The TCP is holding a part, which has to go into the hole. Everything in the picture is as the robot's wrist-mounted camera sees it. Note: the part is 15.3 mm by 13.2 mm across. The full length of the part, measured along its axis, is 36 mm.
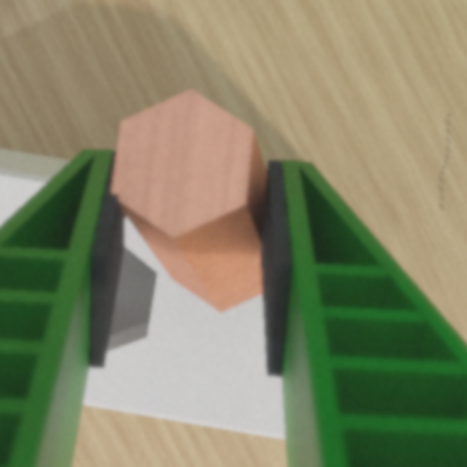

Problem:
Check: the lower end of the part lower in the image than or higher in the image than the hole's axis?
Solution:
higher

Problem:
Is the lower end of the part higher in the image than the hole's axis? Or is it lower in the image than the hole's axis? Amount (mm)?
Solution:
higher, 7.2 mm

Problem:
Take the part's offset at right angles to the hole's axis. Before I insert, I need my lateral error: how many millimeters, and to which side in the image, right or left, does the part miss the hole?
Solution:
18.1 mm, right

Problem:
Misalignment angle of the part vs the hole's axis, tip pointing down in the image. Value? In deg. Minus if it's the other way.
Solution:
21

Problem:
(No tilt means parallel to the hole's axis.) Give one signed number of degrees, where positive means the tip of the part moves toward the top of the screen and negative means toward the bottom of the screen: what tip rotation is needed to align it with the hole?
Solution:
21

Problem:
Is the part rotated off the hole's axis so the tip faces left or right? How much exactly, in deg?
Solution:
right, 4 degrees

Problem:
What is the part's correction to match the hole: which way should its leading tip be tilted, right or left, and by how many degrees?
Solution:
Left, 4 degrees

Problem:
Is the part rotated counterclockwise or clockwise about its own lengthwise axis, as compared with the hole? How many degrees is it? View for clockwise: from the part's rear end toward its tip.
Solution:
counterclockwise, 5 degrees

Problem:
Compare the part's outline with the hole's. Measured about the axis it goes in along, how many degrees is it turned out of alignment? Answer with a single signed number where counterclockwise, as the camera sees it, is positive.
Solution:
+5 degrees

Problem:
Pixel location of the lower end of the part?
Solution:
(227,252)

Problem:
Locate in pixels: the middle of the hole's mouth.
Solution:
(96,295)

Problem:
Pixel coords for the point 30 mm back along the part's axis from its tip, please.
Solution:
(191,179)

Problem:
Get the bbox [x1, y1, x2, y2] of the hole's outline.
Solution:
[36, 233, 156, 356]

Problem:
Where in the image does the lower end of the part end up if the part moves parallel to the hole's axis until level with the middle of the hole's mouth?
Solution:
(232,242)
